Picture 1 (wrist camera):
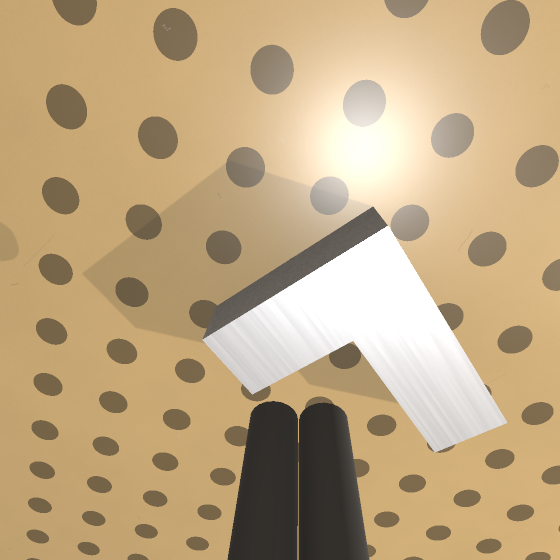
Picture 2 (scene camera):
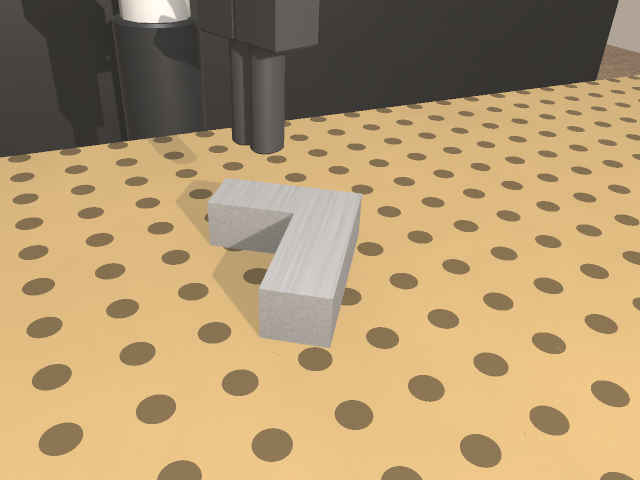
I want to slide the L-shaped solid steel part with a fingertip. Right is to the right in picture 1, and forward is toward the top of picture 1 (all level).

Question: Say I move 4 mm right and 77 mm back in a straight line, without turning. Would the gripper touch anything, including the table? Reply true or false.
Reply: false
